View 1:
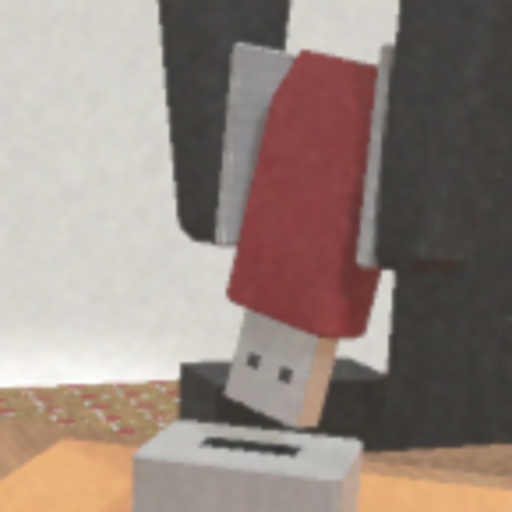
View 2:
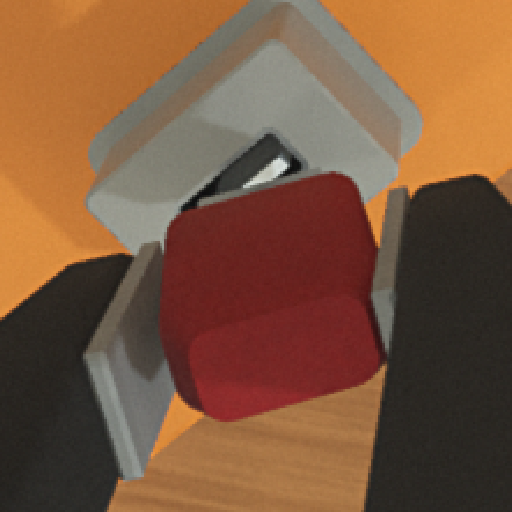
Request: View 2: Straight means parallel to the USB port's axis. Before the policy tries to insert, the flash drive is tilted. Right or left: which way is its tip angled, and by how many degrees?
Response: Left, 5 degrees

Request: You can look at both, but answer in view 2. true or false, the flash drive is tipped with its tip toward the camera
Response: false

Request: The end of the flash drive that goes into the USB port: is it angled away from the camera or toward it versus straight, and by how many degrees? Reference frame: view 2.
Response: Away from the camera, 9°

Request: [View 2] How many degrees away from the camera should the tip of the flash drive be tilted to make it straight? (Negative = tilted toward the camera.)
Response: -9°

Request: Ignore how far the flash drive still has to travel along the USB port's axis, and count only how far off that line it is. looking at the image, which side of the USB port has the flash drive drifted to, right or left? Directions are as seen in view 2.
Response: right

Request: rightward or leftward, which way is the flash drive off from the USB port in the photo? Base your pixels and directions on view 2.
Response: rightward

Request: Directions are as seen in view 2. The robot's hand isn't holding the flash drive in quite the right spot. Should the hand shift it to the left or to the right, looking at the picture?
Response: It should shift it to the left.

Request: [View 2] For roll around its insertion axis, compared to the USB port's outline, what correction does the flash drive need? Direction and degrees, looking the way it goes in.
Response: Counterclockwise 28°

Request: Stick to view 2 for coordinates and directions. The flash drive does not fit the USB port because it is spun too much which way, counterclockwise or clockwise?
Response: clockwise

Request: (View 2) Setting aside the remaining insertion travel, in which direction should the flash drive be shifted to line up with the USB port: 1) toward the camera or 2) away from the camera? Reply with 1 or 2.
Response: 2

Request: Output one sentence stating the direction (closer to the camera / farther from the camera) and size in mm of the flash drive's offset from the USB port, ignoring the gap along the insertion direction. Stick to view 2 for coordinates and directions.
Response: The flash drive is 1.3 mm closer to the camera.
